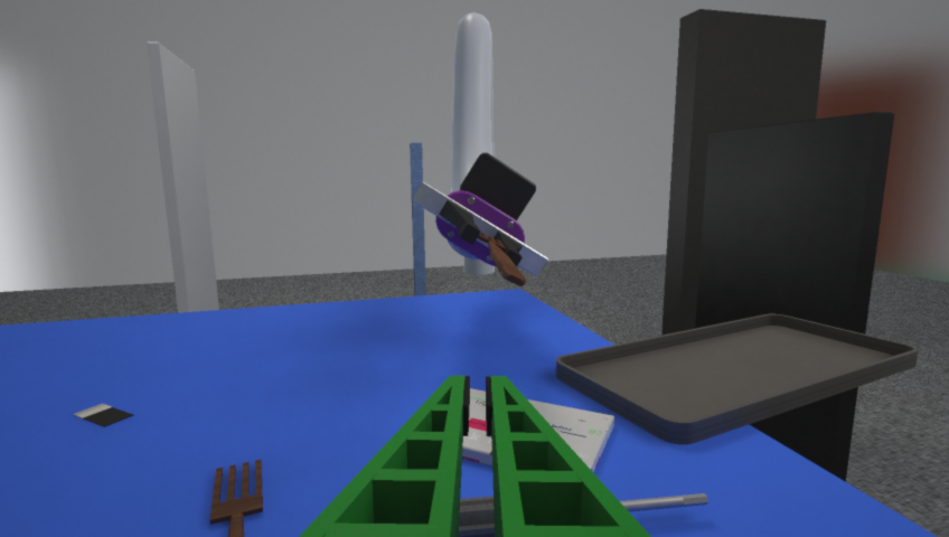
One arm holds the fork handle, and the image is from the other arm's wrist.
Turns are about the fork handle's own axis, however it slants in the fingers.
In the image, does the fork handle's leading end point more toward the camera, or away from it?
toward
